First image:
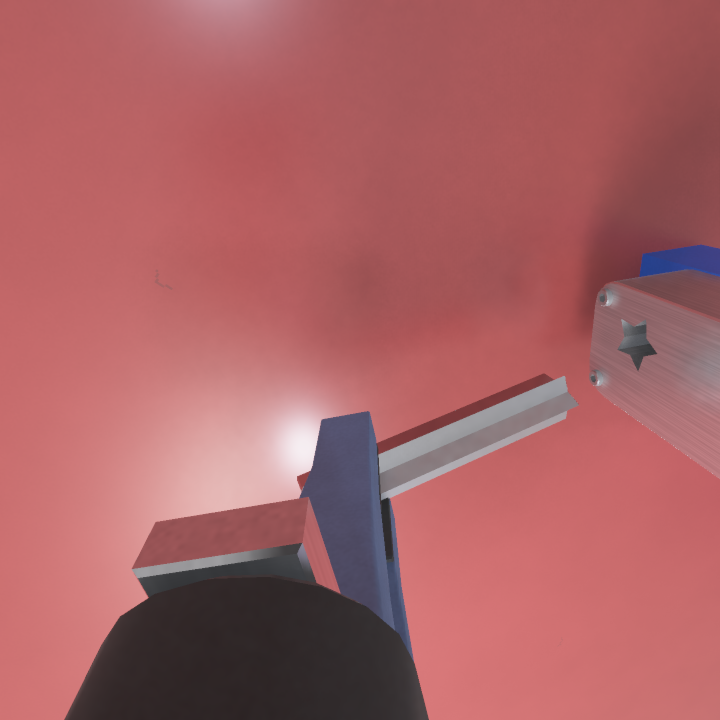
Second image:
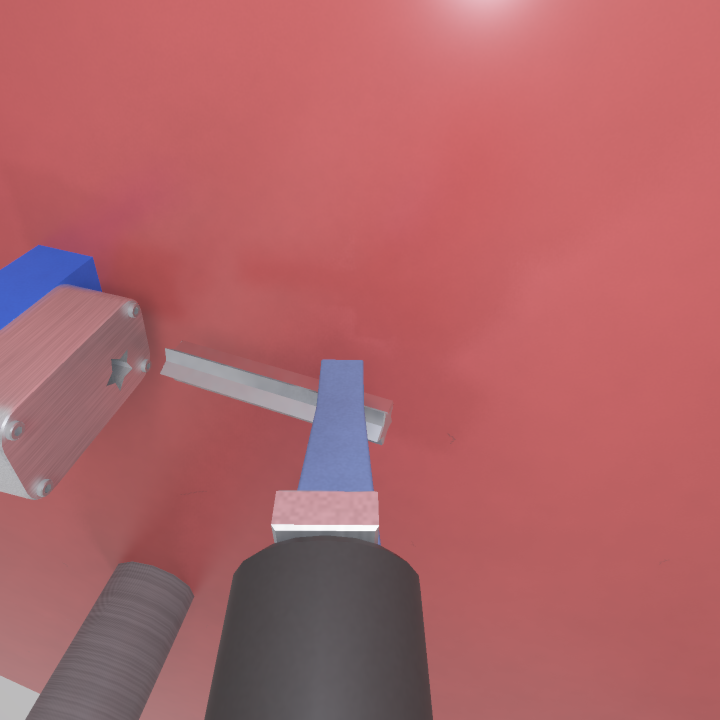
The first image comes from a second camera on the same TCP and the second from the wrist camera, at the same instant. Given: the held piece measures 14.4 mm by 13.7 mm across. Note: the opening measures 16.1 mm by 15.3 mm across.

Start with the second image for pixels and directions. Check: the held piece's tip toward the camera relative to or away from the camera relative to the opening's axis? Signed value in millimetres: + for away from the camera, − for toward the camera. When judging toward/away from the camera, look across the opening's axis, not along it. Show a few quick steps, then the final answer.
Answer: The second image: leading end at (173, 360), opening at (119, 370)
The first image: leading end at (560, 393), opening at (635, 342)
Let g be the gap along the axis, d the offset away from the second image's camera, and s the offset downward in the second image
s ≈ -8.1 mm
In the second image it looks 15.1 mm out along the axis: 0.87 g + 0.49 d + 0.01 s = 15.1
In the first image it looks 10.5 mm across the axis (down is positive): -0.97 d - 0.24 s = 10.5
Solving: g = 22.4 mm, d = -8.8 mm
Answer: -8.8
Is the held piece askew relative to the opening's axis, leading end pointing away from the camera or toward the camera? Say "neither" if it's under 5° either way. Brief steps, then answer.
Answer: If it were straight, the held piece would be seen about 66° from end-on
It's seen about 54° from end-on
Its back end leans 66 - 54 = 12° toward the camera, so its leading end points away from the camera
Answer: away
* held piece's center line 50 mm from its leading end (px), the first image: (407, 460)
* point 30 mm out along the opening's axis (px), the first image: (538, 360)
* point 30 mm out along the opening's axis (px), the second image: (197, 389)
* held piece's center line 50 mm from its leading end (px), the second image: (302, 399)
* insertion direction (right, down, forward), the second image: [-0.97, -0.22, 0.07]
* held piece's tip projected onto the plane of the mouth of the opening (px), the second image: (113, 345)
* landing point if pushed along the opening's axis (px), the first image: (630, 380)
